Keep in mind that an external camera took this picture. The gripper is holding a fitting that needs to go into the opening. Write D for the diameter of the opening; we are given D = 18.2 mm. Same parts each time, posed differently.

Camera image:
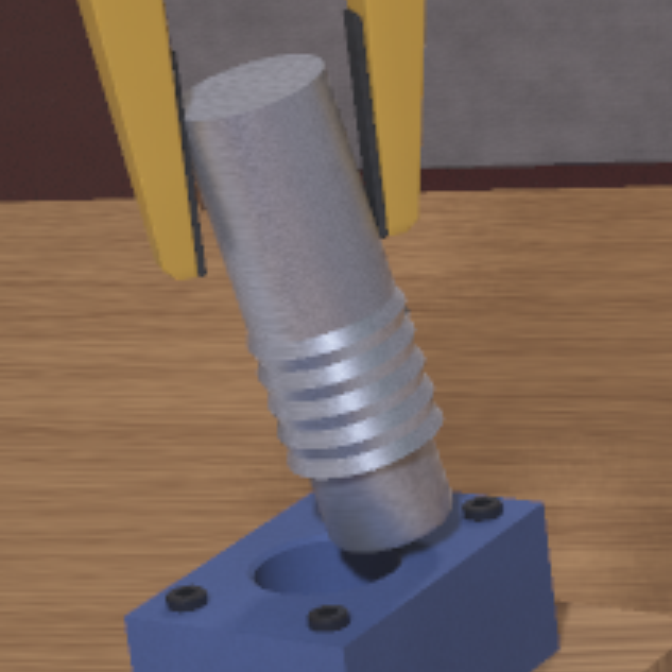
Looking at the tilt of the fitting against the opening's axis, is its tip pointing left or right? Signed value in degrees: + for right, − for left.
10
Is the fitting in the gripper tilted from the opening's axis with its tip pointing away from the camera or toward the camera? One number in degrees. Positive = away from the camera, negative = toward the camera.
3
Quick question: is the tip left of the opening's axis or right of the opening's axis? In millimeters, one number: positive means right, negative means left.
8.6
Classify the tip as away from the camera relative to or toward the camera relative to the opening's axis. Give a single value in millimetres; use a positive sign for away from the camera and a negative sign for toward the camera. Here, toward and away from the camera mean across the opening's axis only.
3.0
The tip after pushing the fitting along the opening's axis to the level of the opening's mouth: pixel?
x=395, y=544

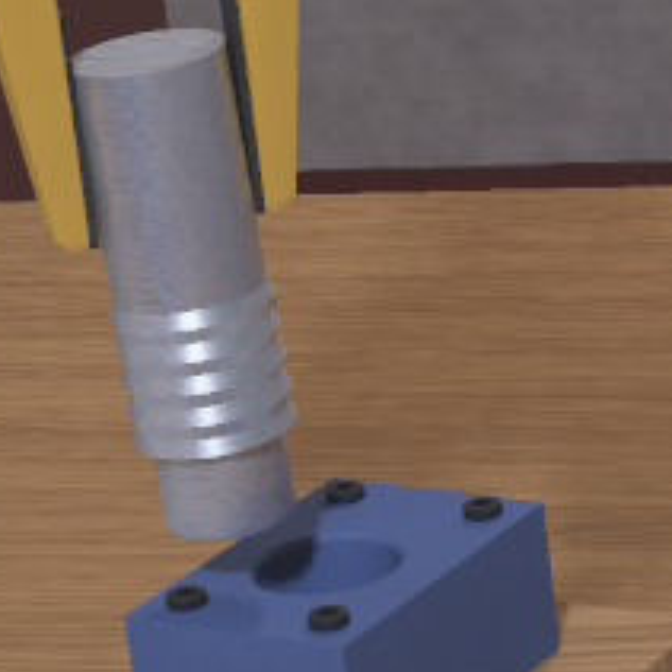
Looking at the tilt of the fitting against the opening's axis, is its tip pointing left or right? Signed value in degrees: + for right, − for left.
2
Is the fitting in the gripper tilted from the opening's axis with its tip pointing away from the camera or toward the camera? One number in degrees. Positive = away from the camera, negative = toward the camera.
1
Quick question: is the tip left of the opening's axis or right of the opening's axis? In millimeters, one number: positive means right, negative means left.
-10.6
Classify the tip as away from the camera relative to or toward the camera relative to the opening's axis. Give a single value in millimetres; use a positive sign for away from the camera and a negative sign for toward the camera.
-1.8
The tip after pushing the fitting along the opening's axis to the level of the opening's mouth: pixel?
x=241, y=580

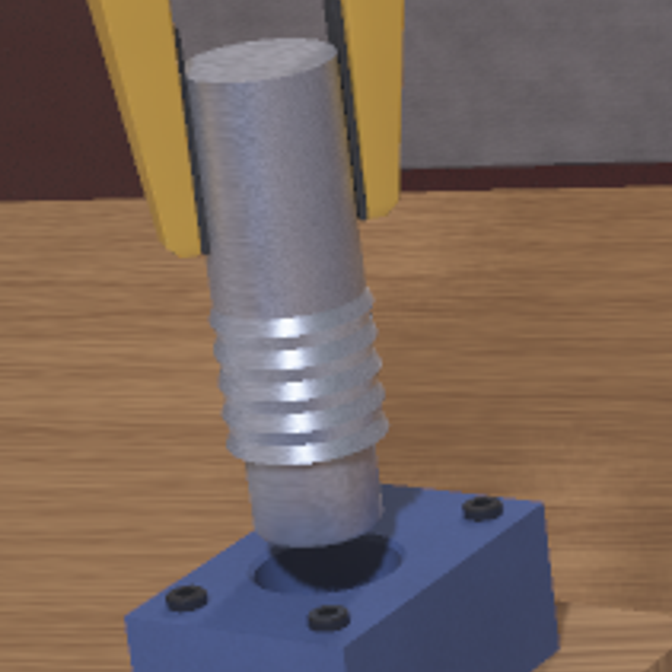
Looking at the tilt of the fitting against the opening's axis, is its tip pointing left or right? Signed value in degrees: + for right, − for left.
0
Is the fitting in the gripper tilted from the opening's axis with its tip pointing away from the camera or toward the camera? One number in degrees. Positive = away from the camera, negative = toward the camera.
0
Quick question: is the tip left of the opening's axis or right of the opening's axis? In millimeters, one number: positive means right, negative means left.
-0.2
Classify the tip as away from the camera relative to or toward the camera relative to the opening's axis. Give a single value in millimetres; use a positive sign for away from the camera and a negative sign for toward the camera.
0.9
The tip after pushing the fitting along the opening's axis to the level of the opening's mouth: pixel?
x=324, y=560

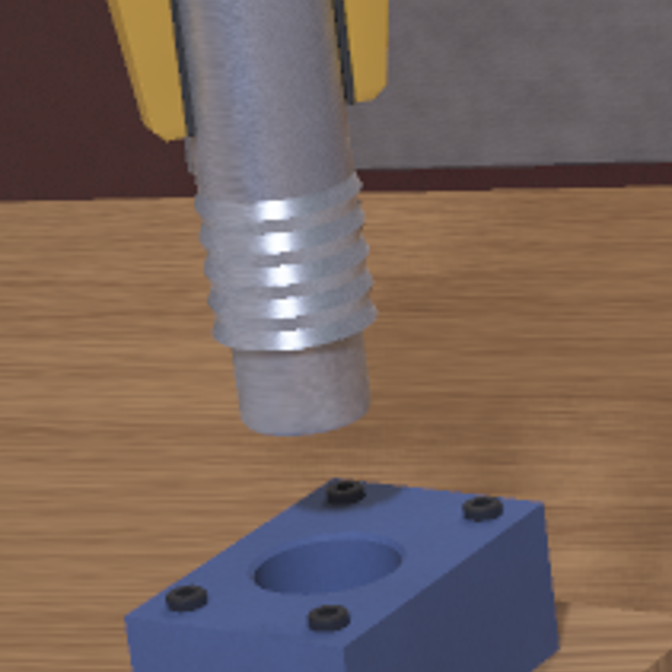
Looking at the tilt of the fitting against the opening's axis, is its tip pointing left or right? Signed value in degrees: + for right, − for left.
0
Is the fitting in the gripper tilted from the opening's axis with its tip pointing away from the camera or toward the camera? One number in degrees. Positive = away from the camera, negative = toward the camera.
0
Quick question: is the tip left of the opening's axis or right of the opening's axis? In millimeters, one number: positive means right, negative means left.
0.0
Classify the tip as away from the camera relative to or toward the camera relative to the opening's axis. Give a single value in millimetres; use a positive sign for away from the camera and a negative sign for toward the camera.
0.0
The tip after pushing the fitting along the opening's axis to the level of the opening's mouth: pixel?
x=326, y=562

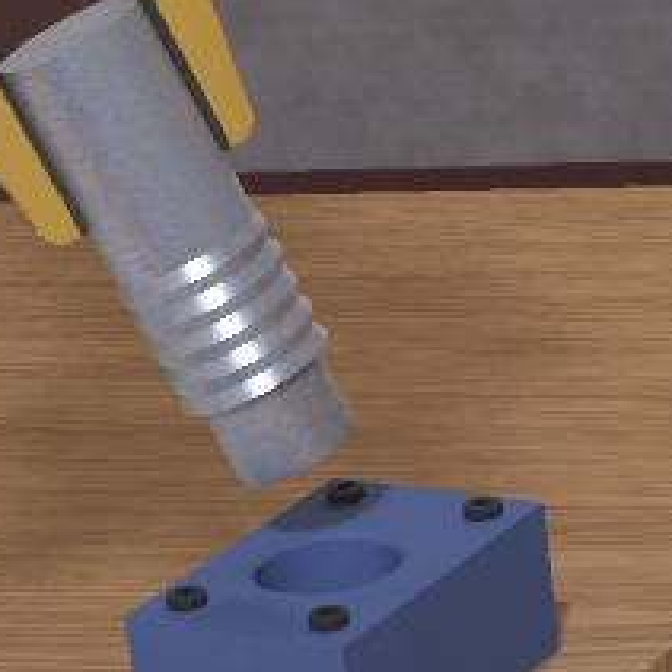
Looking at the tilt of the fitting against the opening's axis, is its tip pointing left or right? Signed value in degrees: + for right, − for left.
20
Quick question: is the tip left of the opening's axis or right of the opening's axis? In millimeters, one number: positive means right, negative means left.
-1.6
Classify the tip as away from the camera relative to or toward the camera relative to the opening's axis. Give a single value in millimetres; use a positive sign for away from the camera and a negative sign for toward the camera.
2.4
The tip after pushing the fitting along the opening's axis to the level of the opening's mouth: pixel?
x=313, y=557

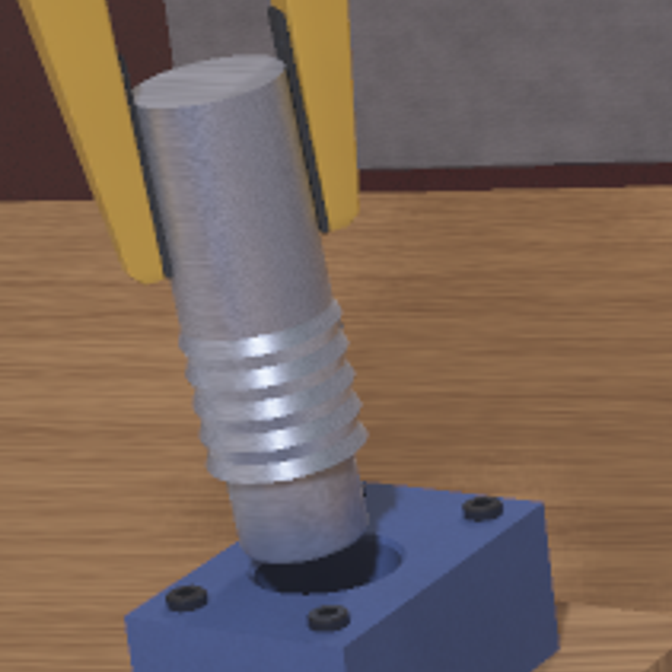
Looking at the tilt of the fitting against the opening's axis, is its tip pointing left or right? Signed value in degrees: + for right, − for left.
4
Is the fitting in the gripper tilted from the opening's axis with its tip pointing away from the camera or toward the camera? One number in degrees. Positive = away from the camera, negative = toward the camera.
1
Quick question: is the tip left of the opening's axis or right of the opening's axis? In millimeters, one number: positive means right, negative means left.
-2.1
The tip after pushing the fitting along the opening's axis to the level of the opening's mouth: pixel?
x=309, y=565

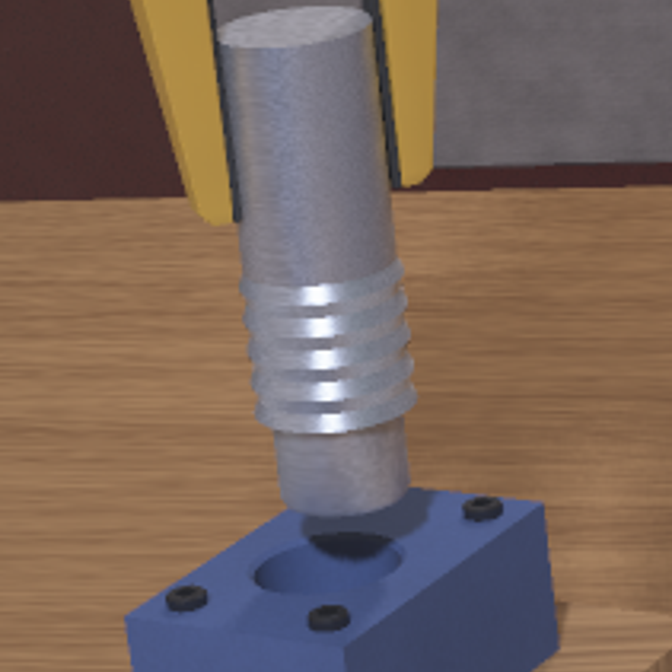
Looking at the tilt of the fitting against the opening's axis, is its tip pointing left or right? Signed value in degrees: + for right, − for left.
-1
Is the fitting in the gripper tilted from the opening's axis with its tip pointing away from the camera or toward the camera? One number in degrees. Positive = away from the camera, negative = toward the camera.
0
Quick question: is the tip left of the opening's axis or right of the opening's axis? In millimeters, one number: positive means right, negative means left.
3.5
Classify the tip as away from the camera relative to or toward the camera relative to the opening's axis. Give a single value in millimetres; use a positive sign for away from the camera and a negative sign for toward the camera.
0.7
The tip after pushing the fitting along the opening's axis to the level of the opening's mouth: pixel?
x=354, y=556

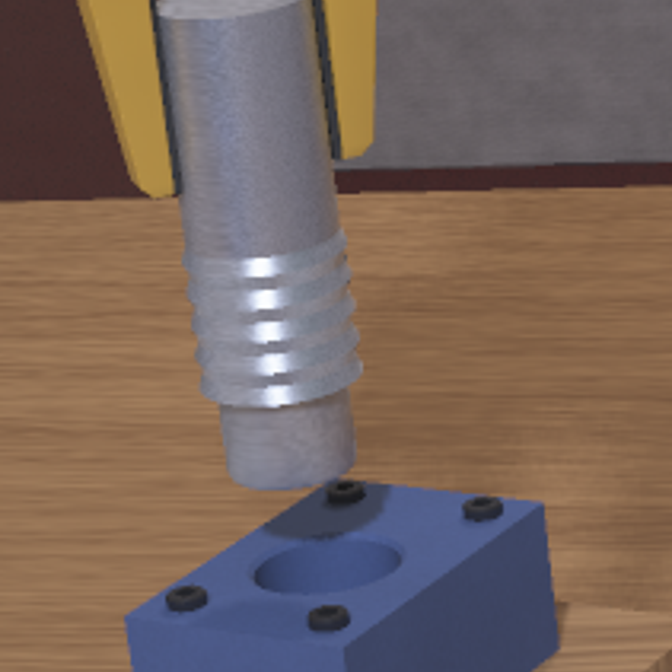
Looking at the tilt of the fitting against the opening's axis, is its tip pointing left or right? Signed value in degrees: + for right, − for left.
0
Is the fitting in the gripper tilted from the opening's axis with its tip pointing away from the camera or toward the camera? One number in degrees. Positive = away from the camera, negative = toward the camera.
0
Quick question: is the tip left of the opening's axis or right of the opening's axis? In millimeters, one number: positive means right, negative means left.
-2.5
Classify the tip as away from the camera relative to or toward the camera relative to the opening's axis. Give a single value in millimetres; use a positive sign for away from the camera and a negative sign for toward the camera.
0.3
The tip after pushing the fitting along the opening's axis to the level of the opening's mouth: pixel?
x=306, y=564
